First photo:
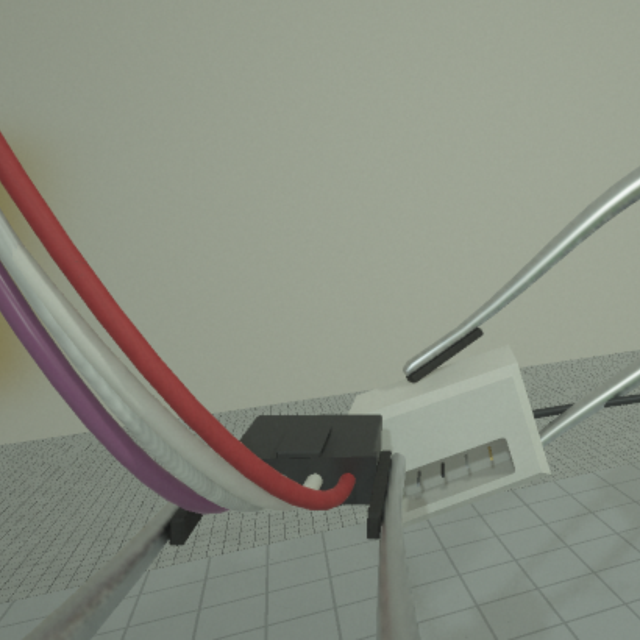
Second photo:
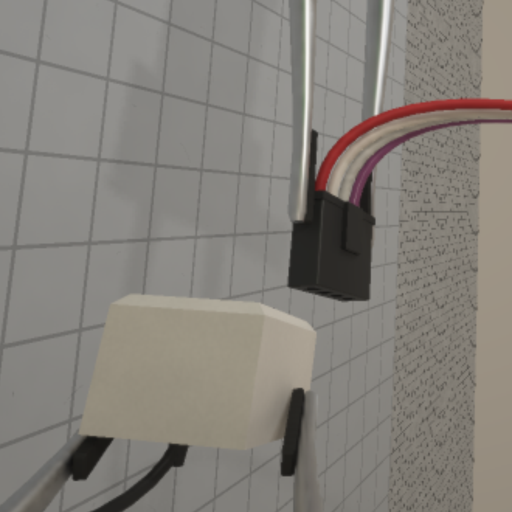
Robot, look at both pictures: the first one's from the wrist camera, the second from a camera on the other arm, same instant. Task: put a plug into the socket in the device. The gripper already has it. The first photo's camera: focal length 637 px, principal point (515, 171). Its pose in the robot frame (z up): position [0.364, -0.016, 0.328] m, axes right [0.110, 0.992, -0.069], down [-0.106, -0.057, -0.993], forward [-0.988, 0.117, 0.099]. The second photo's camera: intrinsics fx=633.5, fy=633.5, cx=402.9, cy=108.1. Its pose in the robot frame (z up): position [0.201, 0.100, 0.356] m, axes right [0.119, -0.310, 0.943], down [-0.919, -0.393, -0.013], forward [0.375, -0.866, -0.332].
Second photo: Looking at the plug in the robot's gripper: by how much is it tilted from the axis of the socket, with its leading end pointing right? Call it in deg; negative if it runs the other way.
+3
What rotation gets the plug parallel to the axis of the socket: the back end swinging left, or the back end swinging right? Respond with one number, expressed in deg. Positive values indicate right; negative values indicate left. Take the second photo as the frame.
+3
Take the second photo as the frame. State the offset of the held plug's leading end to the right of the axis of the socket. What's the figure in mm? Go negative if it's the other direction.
+27
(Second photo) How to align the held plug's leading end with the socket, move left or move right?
left
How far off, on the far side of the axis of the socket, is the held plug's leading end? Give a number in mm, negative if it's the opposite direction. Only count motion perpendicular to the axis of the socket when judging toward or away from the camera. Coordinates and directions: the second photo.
+18
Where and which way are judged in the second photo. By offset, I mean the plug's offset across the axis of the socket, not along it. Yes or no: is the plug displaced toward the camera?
No
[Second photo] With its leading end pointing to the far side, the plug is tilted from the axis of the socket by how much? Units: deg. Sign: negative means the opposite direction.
-2
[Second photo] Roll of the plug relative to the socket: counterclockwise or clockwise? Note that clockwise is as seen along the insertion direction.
clockwise
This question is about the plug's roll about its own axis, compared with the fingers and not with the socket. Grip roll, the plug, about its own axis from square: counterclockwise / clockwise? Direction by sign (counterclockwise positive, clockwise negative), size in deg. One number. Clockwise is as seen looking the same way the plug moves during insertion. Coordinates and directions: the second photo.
0
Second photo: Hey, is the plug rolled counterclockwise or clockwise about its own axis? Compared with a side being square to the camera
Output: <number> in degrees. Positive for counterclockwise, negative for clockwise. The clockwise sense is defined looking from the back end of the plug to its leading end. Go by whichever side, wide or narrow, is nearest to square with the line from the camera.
-30
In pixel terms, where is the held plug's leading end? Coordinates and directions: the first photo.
(319, 433)
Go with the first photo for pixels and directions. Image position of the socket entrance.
(455, 474)
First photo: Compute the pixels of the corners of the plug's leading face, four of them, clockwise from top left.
(256, 415), (382, 413), (381, 451), (254, 454)
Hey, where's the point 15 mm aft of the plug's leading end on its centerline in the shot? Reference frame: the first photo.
(305, 465)
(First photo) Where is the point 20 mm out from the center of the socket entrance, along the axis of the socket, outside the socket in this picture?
(457, 514)
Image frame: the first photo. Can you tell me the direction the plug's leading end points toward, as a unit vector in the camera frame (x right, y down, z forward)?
[-0.12, 0.00, 0.99]
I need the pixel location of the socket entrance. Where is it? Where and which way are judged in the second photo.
(204, 307)
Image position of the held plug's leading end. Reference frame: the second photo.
(331, 294)
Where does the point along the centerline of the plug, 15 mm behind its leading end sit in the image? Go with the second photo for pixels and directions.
(334, 233)
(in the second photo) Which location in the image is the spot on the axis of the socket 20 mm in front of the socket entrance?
(222, 212)
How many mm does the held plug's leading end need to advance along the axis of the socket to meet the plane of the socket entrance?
7 mm
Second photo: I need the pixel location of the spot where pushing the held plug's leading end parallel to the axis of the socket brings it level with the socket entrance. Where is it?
(327, 324)
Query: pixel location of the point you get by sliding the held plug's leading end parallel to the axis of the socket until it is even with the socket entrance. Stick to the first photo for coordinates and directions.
(325, 422)
